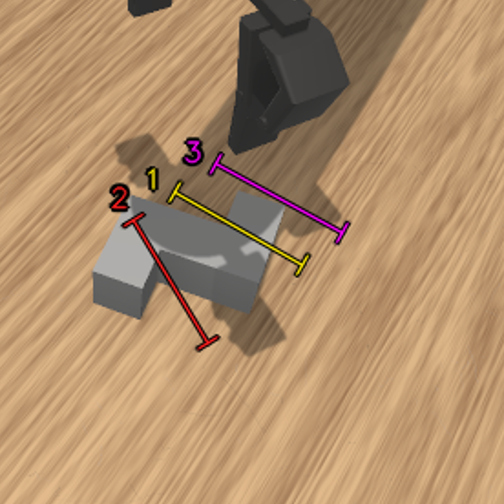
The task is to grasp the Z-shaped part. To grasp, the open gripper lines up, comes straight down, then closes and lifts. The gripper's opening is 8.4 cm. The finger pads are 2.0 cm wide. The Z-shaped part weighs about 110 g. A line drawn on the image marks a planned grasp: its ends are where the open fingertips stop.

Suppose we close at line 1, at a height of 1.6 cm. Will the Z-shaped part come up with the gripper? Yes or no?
Yes
